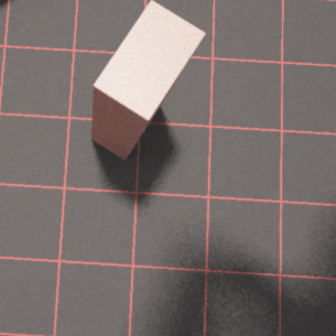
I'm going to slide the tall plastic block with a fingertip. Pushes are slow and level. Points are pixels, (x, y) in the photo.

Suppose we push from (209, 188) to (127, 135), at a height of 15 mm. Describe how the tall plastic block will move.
It slides, and turns clockwise by about 30° (seen from above).
